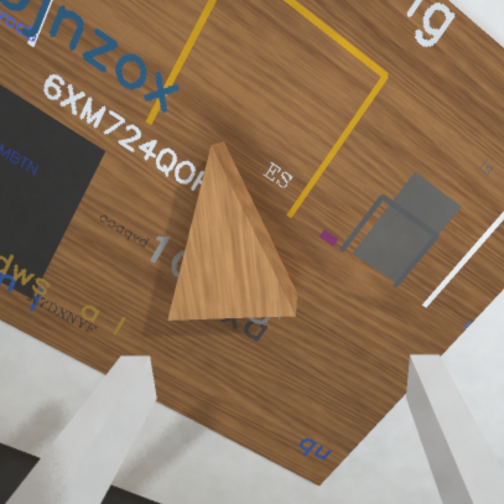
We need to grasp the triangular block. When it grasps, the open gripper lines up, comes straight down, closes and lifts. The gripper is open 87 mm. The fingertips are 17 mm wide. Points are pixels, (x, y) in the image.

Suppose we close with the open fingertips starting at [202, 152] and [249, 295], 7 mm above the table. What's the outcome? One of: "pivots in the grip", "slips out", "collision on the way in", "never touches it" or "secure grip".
collision on the way in
